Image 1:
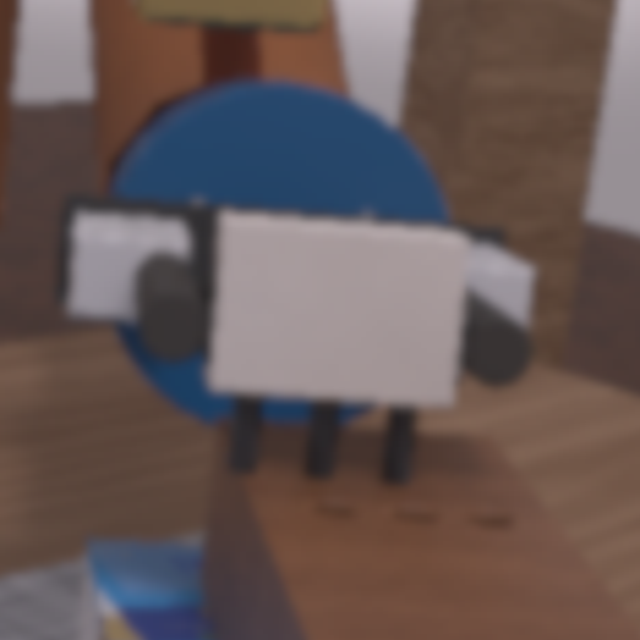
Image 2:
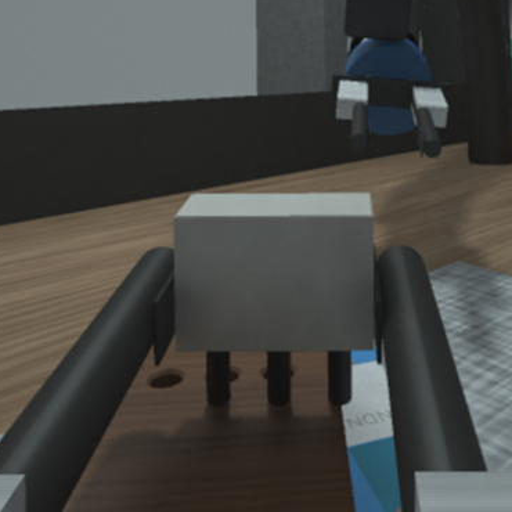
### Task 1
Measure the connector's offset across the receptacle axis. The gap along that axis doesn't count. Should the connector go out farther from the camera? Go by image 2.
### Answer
Yes
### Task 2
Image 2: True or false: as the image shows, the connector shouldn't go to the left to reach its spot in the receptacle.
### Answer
False
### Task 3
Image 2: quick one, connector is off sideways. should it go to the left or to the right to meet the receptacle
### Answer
to the left
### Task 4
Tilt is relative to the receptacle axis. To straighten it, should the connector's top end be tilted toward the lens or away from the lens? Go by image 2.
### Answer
Away from the lens, 7 degrees.
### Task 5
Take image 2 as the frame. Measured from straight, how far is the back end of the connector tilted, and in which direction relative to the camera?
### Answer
7°, toward the camera
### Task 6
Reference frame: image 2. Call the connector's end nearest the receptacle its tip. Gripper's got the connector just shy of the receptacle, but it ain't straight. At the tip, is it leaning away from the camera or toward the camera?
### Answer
Away
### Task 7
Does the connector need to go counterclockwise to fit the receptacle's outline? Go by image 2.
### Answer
Yes
